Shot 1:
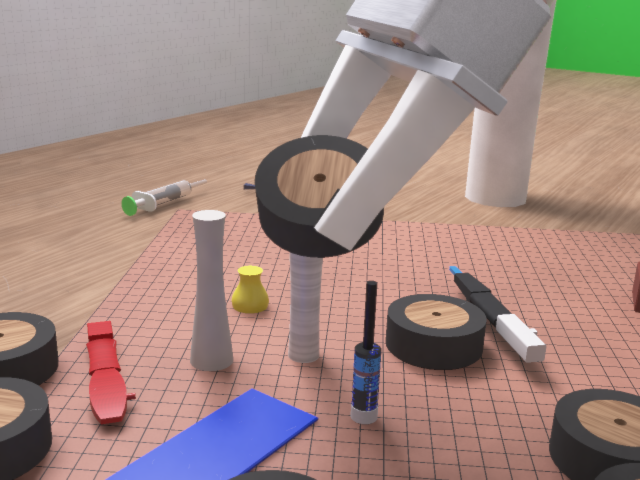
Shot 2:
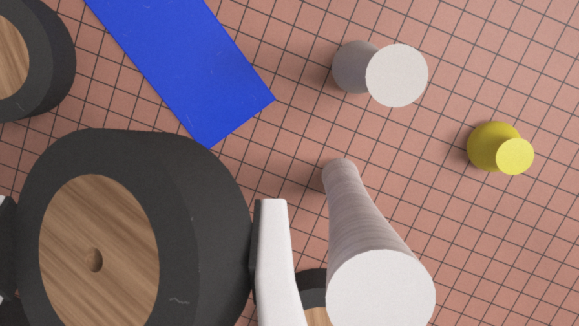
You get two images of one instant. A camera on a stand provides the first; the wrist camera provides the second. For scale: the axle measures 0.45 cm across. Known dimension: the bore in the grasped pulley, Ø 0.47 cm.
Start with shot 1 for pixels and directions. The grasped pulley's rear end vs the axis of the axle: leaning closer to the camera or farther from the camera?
Closer
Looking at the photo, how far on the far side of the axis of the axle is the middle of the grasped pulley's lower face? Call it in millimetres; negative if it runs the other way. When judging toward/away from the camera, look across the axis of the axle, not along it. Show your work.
Shot 1: leading end at (321, 211), axle at (371, 282)
Shot 2: leading end at (163, 242), axle at (155, 263)
Let g be the gap along the axis, d the offset away from shot 1's camera, and s the offset to the right in shot 1
s ≈ -21.3 mm
In shot 1 it looks 26.4 mm out along the axis: 0.92 g + 0.39 d + 0.02 s = 26.4
In shot 2 it looks -1.3 mm across the axis (right is positive): 0.96 d + 0.26 s = -1.3
Solving: g = 27.3 mm, d = 4.4 mm
Answer: +4.4
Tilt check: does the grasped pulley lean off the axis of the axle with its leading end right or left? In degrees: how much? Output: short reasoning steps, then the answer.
Leading end at (321, 211)
10 mm back along its center line: (320, 193)
If it were straight, that would be at (322, 187)
The difference has a component of 0.9 px left
At about 2.6 px/mm, that's 0.9 / 2.6 = 0.3 mm
Its rear end leans asin(0.3 / 10) = 2° that way, so its leading end points right
Answer: Right, 2 degrees
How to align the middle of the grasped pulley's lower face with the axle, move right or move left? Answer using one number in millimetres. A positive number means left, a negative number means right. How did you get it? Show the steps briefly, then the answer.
Leading end at (321, 211), axle at (371, 282)
Gap along the axis ≈ 27.2 mm
Pushed straight on, it lands at (319, 275)
Its miss has a component of 53.1 px left
Scale that way ≈ 2.5 px/mm
Offset = 53.1 / 2.5 = 21.2 mm
Answer: -21.2
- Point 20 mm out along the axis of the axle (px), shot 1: (374, 235)
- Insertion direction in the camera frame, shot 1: [-0.03, 0.94, 0.35]
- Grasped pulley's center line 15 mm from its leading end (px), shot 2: (108, 256)
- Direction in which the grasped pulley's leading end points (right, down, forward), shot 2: [0.44, -0.02, 0.90]
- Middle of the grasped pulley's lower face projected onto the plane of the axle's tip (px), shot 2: (191, 203)
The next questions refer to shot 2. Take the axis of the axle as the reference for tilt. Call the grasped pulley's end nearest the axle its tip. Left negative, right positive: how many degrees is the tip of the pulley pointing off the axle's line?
25°
